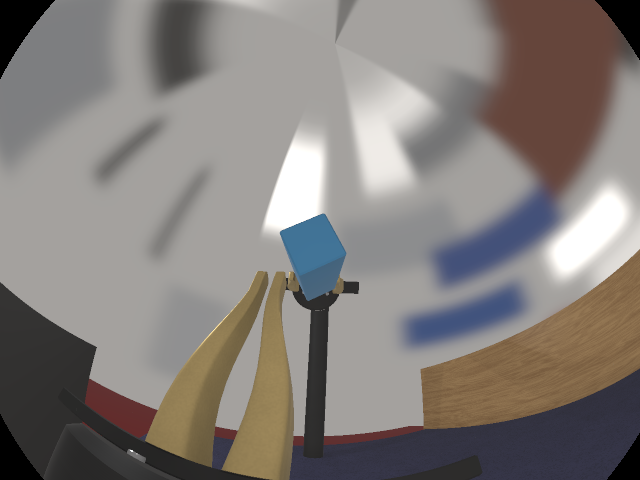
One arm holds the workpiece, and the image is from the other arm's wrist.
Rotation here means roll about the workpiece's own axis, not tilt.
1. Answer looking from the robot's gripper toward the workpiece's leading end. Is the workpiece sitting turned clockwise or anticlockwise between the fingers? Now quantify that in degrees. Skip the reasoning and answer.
28° clockwise
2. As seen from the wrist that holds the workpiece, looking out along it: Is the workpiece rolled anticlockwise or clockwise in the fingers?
Clockwise
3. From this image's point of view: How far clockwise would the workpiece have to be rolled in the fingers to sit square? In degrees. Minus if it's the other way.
28
